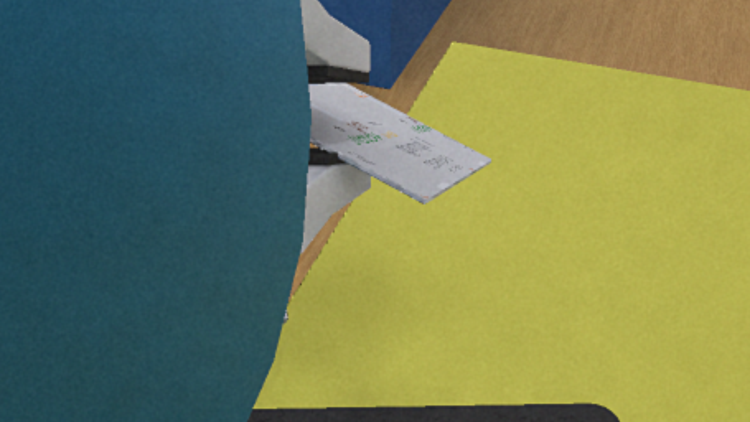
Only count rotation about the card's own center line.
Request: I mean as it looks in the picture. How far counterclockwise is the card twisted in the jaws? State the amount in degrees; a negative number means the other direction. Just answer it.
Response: -28
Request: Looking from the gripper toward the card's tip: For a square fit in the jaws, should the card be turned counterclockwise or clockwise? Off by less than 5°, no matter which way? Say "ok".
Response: counterclockwise
